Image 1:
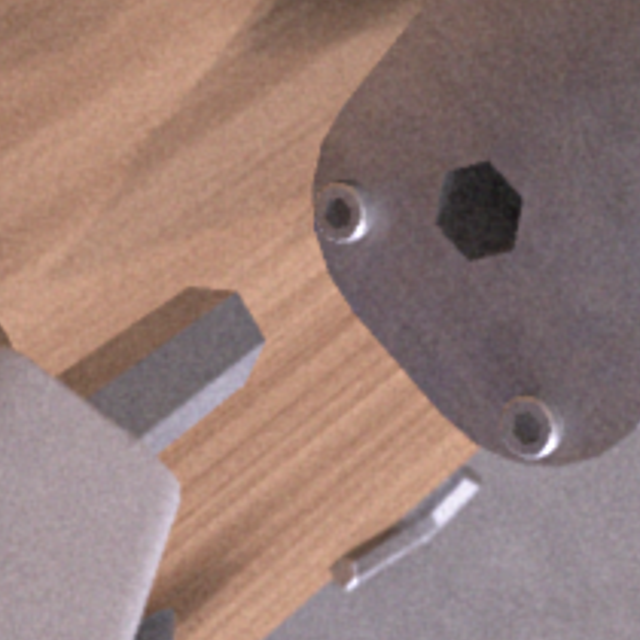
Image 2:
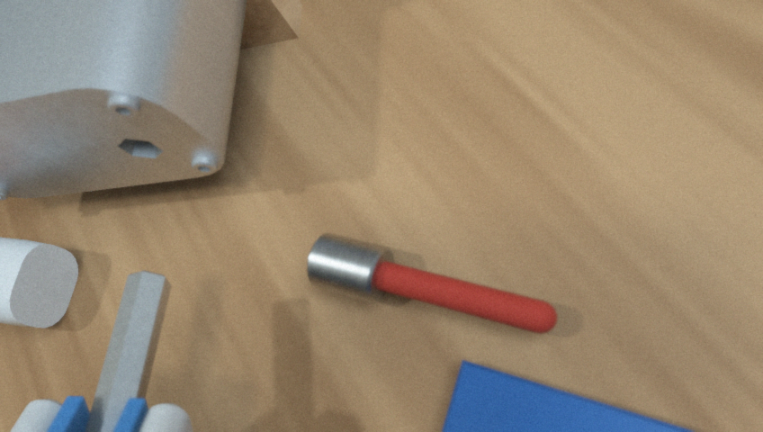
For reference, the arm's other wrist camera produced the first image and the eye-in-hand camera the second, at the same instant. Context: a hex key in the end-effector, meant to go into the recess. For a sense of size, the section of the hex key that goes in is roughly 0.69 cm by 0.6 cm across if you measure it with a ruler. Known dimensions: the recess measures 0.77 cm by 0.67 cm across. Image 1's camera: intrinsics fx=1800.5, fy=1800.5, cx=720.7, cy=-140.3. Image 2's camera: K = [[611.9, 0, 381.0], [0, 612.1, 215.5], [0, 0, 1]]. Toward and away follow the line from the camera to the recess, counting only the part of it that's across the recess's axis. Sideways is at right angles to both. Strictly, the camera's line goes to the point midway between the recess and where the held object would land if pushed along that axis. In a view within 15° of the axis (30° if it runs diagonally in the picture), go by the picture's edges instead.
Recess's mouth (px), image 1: (478, 211)
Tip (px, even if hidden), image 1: (220, 332)
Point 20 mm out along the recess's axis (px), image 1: (318, 279)
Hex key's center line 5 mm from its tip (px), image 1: (173, 366)
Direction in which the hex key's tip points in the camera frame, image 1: [0.29, -0.16, 0.94]
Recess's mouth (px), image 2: (140, 148)
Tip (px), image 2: (150, 278)
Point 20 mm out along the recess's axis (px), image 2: (119, 258)
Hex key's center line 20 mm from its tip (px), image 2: (118, 404)
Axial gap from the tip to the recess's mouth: 23.2 mm
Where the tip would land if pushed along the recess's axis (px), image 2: (173, 149)
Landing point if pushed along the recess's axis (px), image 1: (419, 245)
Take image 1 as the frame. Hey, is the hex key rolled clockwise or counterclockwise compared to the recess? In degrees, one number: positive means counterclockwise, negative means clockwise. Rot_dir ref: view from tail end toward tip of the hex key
-19
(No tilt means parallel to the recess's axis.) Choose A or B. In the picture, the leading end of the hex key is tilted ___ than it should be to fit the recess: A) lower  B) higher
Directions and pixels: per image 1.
B
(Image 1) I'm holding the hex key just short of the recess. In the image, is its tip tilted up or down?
Up
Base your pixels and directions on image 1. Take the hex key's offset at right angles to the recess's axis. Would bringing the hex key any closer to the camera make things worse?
No
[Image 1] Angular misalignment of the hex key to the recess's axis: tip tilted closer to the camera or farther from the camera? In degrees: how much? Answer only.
Farther, 1 deg
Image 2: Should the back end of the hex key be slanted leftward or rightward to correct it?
It should be slanted rightward.
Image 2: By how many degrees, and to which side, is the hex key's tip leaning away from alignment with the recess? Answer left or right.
4 degrees, right
